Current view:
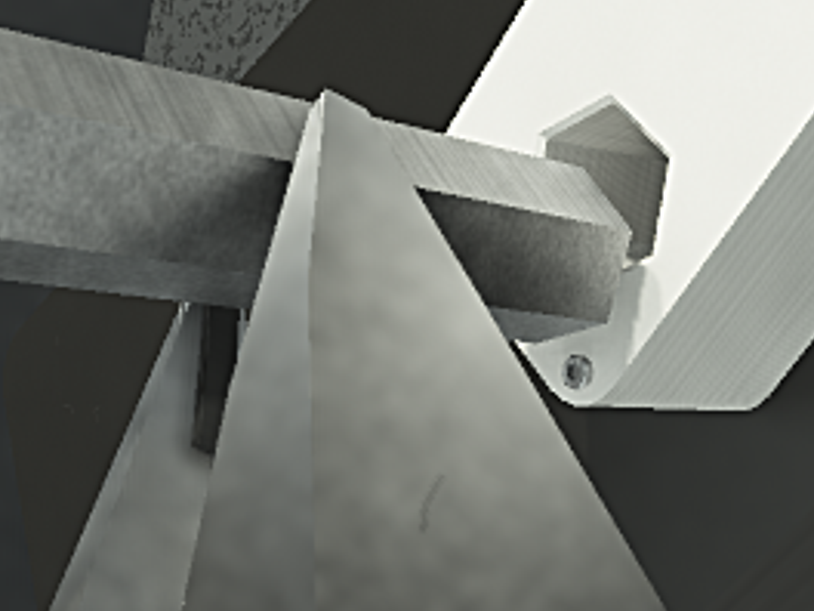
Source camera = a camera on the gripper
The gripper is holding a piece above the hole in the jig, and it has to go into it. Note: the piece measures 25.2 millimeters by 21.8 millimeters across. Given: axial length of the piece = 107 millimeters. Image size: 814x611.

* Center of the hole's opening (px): (592, 194)
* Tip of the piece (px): (559, 255)
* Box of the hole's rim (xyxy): [528, 105, 662, 283]
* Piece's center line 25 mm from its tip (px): (430, 232)
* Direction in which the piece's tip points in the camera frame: [0.77, 0.18, 0.61]
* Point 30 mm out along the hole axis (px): (433, 168)
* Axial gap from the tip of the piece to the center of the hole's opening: 4.9 mm
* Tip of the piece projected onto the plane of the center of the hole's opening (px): (583, 258)
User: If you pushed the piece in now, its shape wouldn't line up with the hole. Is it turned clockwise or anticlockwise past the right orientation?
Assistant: It's turned clockwise past it.
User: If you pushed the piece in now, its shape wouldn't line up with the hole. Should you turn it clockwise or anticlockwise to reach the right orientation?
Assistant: Turn it anticlockwise.
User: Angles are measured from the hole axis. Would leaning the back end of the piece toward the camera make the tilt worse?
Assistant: Yes
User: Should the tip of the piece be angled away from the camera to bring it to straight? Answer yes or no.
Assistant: no
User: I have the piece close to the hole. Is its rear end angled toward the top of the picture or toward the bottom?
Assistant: Top
